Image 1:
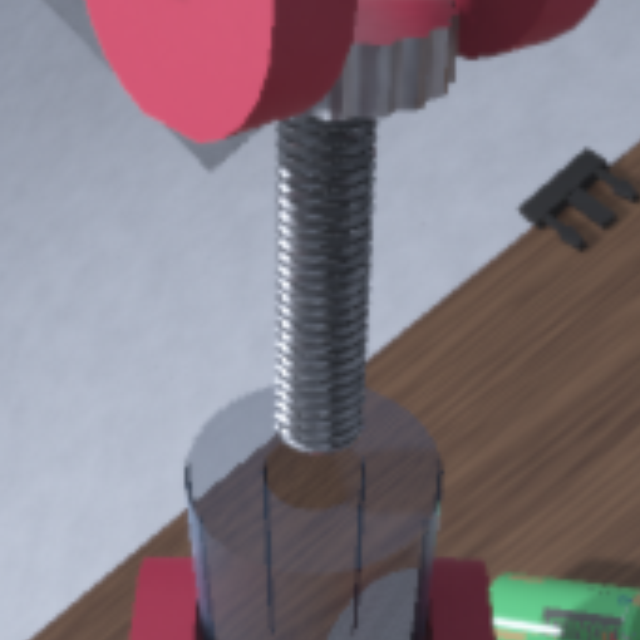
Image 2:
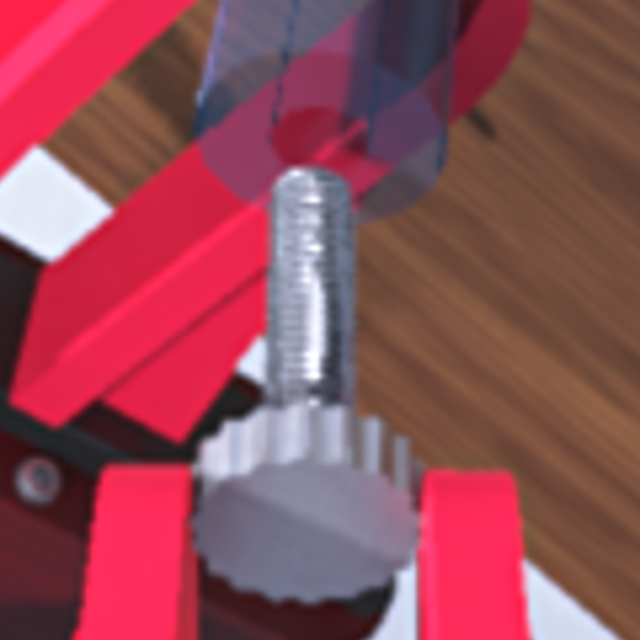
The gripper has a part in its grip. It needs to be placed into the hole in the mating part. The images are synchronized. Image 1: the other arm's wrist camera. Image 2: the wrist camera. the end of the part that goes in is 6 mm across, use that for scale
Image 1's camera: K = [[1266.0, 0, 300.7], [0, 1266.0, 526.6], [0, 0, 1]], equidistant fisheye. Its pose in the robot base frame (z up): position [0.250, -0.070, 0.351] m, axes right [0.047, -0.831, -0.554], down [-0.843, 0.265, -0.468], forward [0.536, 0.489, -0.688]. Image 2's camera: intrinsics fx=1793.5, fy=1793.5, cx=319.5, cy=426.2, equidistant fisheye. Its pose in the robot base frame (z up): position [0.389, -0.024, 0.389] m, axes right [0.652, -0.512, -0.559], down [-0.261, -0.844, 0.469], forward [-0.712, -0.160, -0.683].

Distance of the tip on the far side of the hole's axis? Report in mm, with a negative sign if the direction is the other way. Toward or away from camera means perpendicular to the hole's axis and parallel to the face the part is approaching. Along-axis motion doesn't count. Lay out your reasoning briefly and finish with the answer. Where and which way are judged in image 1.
Image 1: tip at (320, 429), hole at (314, 470)
Image 2: tip at (312, 196), hole at (319, 142)
Let g be the gap along the axis, d the offset away from image 1's camera, and s the offset to the right in image 1
s ≈ 0.4 mm
In image 1 it looks 2.8 mm out along the axis: 0.67 g + 0.75 d = 2.8
In image 2 it looks 4.0 mm out along the axis: 0.73 g - 0.57 d + 0.39 s = 4.0
Solving: g = 4.8 mm, d = -0.6 mm
Answer: -0.6
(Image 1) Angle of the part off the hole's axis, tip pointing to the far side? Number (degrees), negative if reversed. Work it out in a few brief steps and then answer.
If it were straight, the part would be seen about 44° from end-on
It's seen about 52° from end-on
Its back end leans 52 - 44 = 8° to the far side, so its tip points to the near side
Answer: -8
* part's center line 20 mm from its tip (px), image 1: (326, 163)
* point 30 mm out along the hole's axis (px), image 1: (315, 108)
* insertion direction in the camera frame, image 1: [0.00, 0.63, 0.77]
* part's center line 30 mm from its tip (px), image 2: (307, 531)
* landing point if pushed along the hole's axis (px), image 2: (319, 148)
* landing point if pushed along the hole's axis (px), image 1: (319, 475)
